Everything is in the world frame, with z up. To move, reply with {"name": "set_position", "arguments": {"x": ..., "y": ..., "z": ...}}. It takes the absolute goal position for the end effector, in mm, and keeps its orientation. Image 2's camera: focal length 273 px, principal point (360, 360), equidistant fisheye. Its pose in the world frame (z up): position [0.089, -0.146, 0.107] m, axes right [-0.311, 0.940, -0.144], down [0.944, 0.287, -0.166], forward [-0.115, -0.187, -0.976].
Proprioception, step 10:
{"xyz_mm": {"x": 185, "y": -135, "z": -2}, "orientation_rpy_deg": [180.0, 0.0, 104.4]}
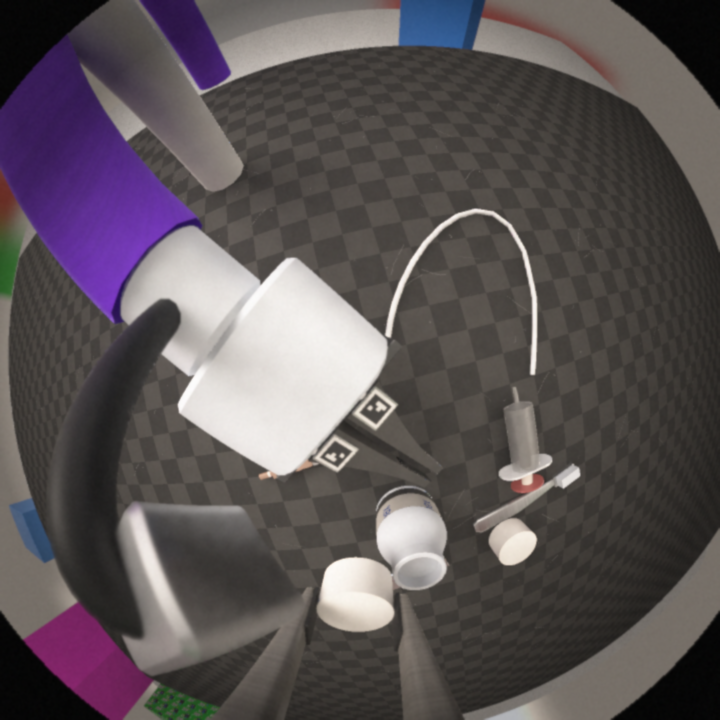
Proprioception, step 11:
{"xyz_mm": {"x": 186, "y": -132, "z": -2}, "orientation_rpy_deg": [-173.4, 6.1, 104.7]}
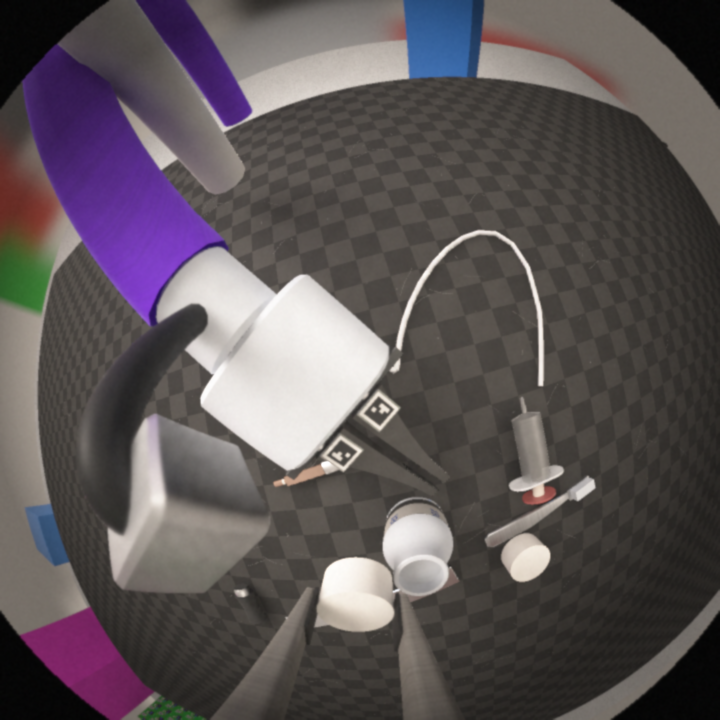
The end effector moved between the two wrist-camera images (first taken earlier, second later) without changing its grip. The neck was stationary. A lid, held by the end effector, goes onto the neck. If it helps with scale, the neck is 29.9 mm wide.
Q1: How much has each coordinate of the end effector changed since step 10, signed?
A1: {"x": 1, "y": 3, "z": 0}
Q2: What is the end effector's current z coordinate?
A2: -2 mm
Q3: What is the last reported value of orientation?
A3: [-173.4, 6.1, 104.7]
